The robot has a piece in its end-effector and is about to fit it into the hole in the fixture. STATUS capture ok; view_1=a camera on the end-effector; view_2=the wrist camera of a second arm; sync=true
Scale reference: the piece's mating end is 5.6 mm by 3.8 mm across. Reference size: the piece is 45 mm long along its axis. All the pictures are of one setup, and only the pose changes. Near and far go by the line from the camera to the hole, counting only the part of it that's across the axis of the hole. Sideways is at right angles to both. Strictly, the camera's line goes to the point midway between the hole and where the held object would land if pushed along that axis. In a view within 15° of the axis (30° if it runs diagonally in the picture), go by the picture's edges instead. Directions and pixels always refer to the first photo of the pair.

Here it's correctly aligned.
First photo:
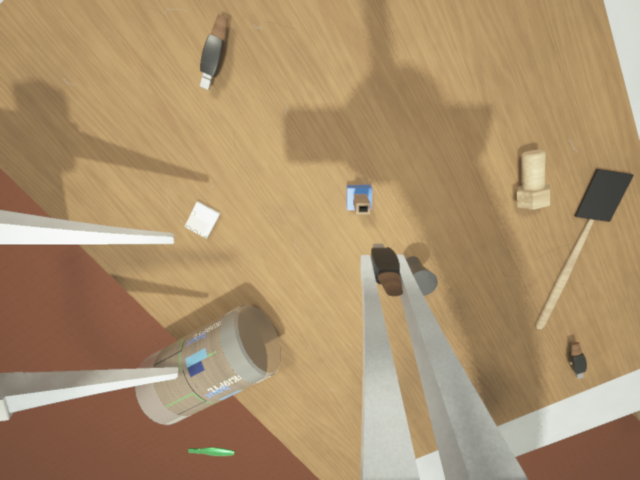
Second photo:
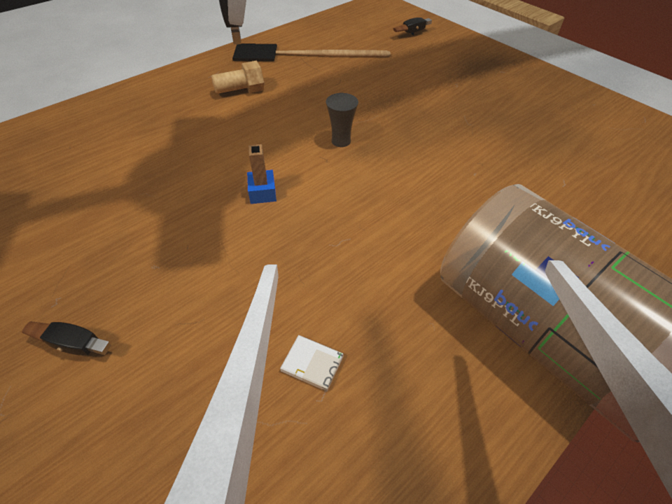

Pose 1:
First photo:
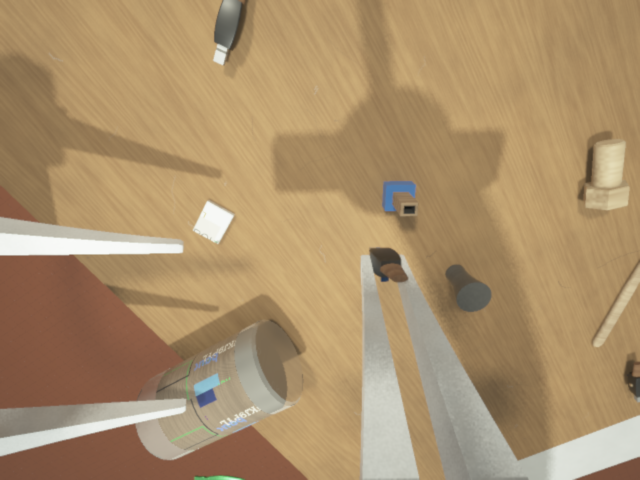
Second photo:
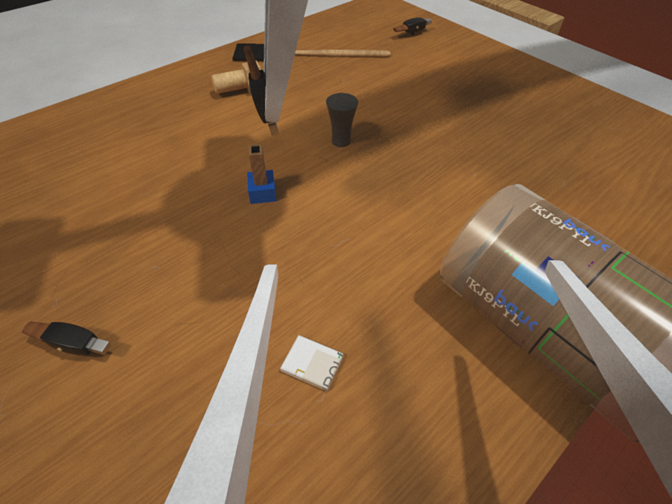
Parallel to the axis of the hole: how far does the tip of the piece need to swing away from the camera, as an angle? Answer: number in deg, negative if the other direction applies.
-6.9

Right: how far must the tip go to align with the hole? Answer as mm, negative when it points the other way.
27.4

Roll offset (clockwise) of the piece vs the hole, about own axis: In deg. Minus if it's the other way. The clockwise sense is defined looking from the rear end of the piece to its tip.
-0.8
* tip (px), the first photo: (374, 250)
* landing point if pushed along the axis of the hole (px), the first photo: (367, 231)
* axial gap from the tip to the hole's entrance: 28.1 mm

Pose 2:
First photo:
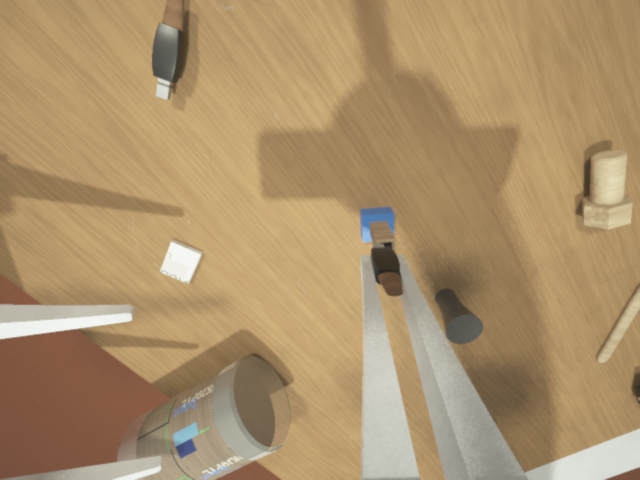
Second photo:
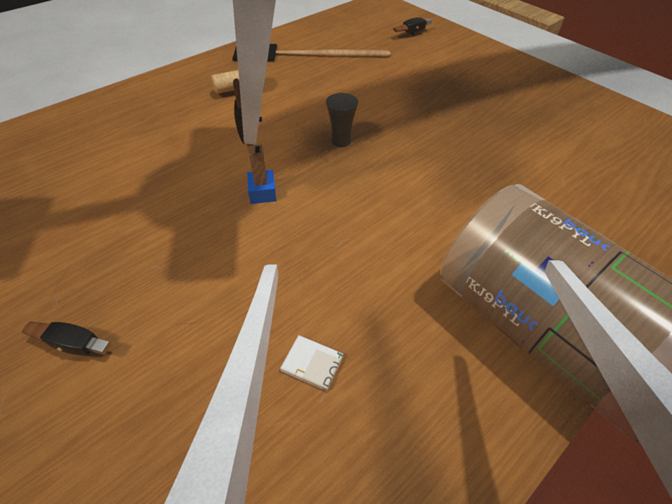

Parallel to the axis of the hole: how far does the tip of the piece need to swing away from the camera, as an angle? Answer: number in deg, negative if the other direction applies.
-2.6

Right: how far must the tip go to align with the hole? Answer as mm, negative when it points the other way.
4.0

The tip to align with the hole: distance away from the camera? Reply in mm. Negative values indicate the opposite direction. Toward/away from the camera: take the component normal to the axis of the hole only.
3.2

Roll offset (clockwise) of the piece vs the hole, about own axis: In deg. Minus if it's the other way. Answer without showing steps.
3.5
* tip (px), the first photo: (377, 246)
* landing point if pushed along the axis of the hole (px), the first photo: (376, 244)
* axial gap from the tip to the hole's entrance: 2.9 mm

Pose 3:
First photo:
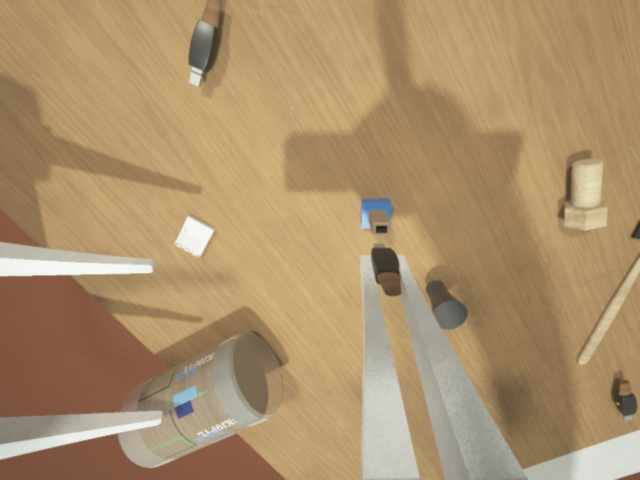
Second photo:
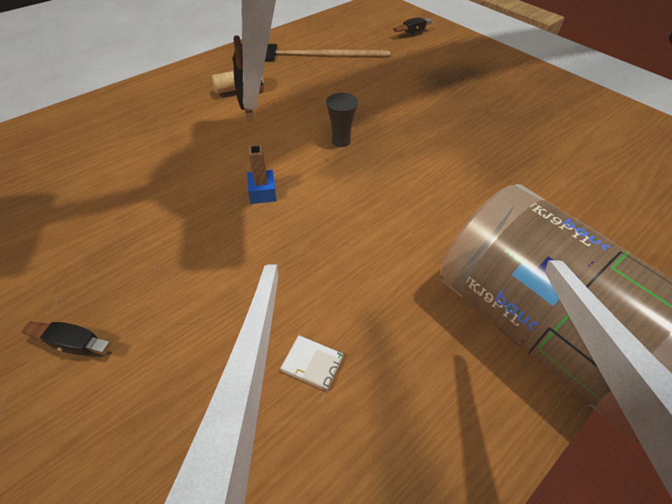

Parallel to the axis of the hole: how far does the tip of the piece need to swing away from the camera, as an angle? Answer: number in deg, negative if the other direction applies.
0.0

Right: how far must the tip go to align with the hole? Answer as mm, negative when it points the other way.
4.6

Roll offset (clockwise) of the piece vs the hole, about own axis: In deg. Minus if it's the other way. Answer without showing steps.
0.0
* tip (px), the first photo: (378, 246)
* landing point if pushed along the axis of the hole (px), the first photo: (373, 229)
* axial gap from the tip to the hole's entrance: 24.9 mm
